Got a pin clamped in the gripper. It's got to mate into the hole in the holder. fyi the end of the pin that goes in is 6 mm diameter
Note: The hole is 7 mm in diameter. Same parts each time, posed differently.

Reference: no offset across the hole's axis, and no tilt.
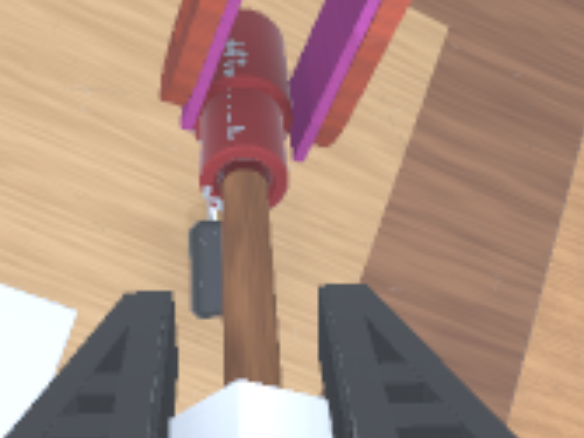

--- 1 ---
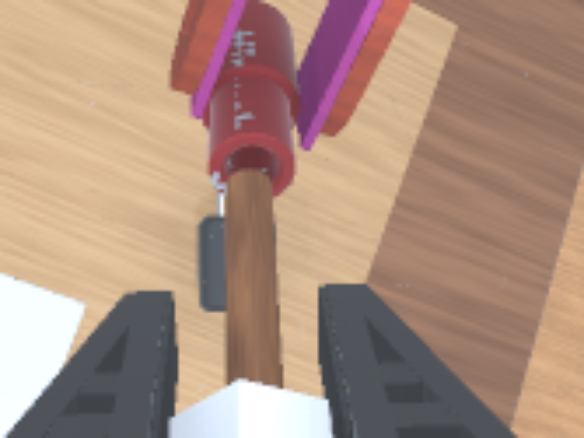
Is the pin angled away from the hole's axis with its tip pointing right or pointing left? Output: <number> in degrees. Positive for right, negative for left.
0
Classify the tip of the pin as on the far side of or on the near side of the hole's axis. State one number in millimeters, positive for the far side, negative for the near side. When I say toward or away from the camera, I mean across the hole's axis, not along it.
0.0
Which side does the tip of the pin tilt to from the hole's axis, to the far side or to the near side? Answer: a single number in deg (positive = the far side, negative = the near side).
0
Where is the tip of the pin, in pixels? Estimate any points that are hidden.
(249, 184)
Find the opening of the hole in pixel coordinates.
(251, 170)

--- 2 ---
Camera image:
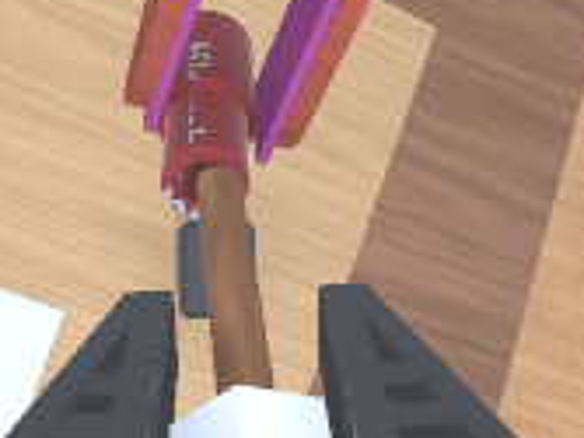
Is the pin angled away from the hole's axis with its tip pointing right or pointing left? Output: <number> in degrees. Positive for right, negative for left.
-4
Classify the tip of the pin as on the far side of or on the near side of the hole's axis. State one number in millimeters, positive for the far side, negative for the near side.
-1.2
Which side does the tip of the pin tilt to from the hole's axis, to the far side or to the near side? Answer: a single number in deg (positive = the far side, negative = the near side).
-2
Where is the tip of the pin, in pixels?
(218, 180)
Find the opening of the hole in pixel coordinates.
(205, 186)

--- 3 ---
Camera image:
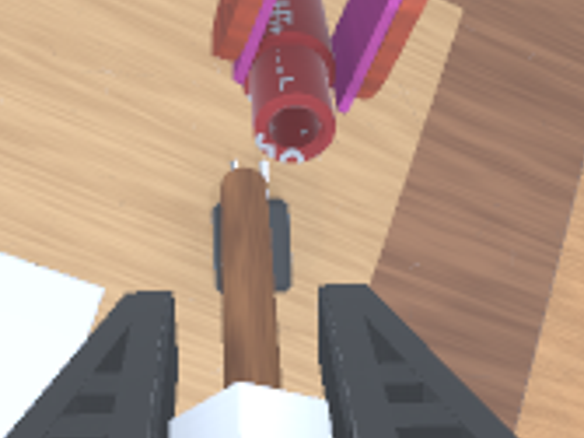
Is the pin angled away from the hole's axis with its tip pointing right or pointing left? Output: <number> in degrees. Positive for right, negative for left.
0
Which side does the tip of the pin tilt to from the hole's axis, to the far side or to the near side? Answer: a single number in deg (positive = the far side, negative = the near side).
-1
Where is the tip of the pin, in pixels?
(243, 182)
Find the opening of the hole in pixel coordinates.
(294, 130)

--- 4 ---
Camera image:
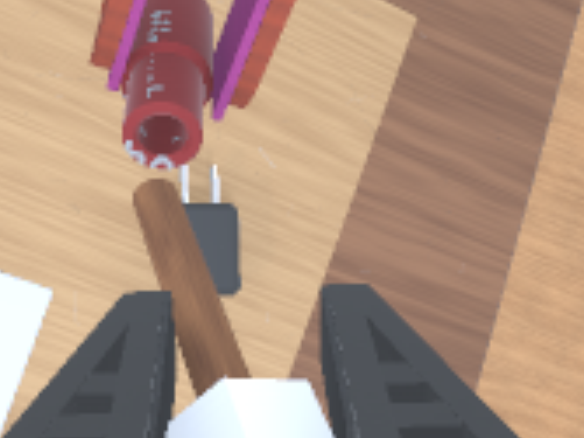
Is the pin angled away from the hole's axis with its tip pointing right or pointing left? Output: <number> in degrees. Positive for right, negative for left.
-15
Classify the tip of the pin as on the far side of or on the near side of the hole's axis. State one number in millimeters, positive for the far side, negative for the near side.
-1.3
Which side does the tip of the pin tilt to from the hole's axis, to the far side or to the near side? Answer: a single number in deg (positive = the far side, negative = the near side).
3
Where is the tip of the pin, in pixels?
(153, 193)
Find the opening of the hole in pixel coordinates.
(162, 138)

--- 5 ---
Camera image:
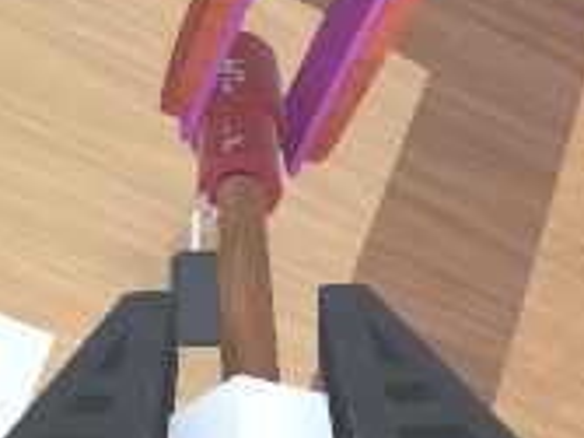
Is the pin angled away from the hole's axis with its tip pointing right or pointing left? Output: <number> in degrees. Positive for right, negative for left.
-1
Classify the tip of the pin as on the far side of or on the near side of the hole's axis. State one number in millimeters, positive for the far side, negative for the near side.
-3.0
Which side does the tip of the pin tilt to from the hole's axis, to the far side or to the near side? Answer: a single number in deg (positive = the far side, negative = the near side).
-1
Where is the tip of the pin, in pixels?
(240, 189)
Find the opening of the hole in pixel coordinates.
(239, 193)
